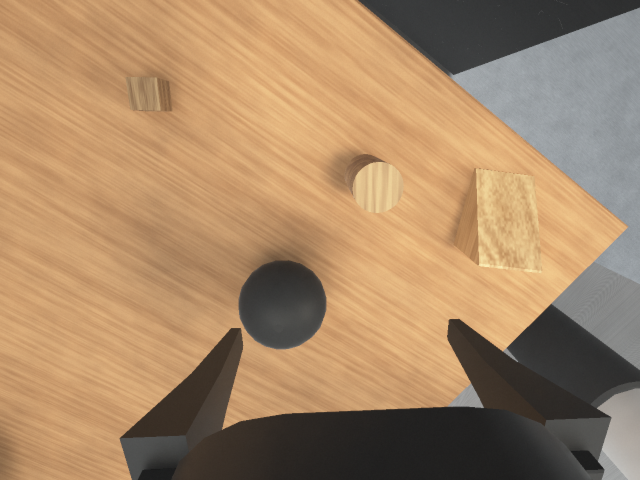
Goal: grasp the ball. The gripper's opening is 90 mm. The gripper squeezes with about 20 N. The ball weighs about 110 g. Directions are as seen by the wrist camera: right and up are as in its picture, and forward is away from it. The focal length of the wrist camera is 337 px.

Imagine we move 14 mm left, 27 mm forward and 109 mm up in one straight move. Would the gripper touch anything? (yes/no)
no

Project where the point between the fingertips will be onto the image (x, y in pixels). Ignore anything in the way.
(314, 108)
